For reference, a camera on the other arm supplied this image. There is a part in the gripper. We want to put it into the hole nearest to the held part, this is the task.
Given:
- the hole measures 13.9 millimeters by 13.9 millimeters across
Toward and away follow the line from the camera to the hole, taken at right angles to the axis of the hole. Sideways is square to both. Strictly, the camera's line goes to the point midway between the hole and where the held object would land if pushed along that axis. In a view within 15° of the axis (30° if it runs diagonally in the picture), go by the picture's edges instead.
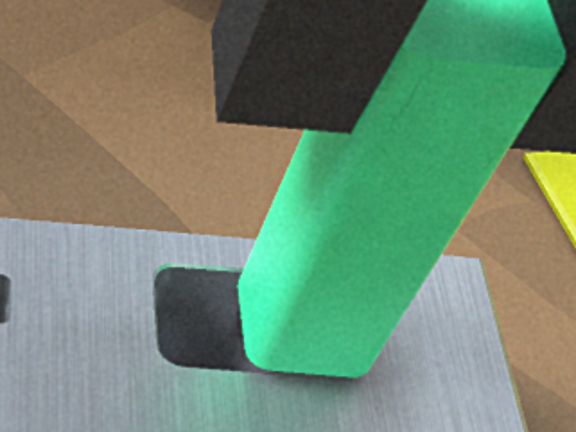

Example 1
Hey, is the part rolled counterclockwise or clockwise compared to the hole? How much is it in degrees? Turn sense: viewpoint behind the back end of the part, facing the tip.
0°
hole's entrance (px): [219, 316]
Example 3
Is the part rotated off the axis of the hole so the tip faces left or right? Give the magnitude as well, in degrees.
0°
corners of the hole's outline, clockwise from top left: [153, 262], [275, 273], [289, 373], [160, 363]
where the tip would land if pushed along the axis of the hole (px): [299, 329]
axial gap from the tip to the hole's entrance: 1.2 mm
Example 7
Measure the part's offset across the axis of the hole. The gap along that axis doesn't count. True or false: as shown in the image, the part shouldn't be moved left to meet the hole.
False
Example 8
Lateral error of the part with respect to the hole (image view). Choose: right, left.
Right
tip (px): [303, 322]
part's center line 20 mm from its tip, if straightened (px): [368, 198]
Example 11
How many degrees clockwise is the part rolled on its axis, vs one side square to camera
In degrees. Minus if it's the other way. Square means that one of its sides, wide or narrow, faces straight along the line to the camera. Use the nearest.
-28
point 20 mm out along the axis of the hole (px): [272, 192]
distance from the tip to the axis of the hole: 8.9 mm
